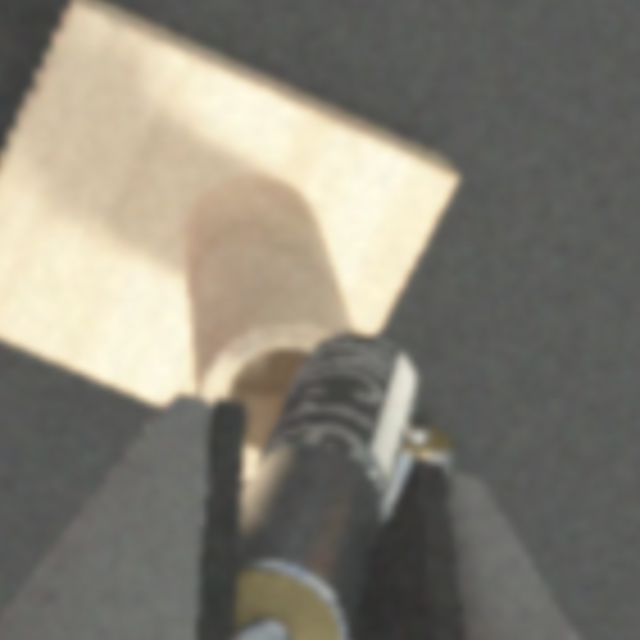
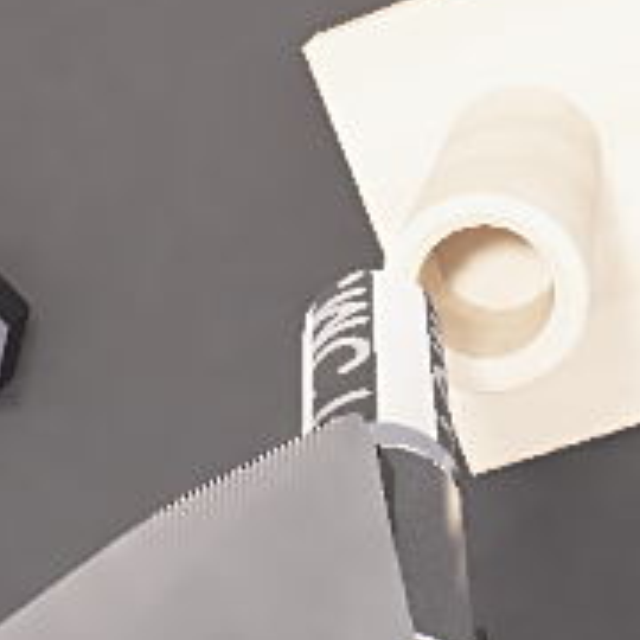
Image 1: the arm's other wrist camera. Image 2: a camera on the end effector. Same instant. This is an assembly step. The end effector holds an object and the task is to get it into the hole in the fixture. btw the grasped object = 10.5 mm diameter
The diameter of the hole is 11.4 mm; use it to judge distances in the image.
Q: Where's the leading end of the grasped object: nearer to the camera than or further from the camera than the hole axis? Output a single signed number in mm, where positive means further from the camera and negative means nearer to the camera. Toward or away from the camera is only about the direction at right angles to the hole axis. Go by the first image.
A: -4
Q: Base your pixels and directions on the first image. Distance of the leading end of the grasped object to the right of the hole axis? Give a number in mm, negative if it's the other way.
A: 7
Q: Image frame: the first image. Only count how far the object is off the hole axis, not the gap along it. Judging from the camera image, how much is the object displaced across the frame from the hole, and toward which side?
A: 7 mm toward the right
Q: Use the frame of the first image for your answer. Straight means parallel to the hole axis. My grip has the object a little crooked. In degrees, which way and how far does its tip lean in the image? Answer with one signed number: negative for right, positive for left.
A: -14°
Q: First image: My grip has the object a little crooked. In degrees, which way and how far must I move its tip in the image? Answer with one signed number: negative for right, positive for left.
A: 14°
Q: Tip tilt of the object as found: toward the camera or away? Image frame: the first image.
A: As found, the tip is tilted 6° away from the camera.
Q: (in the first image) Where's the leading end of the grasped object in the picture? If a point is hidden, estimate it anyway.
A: [356, 386]
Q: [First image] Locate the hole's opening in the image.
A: [286, 408]
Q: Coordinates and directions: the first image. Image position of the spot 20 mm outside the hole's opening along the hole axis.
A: [307, 510]
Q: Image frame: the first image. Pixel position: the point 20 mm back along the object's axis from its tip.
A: [322, 482]
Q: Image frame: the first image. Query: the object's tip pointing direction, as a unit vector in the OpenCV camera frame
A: [0.17, -0.20, 0.96]
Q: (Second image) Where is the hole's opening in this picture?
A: [483, 297]
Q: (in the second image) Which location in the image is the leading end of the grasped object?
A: [373, 329]
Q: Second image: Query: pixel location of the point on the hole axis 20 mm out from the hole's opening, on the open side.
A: [459, 379]
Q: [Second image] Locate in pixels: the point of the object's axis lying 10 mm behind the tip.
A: [376, 397]
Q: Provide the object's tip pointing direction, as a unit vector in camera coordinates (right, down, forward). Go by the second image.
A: [-0.03, -0.55, 0.83]
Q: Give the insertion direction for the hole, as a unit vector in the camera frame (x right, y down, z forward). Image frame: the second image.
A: [0.13, -0.37, 0.92]
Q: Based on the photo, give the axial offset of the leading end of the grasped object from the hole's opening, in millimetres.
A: 8
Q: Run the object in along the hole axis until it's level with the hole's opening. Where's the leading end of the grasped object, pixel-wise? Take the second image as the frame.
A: [387, 299]
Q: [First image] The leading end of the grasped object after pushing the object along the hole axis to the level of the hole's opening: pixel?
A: [345, 350]
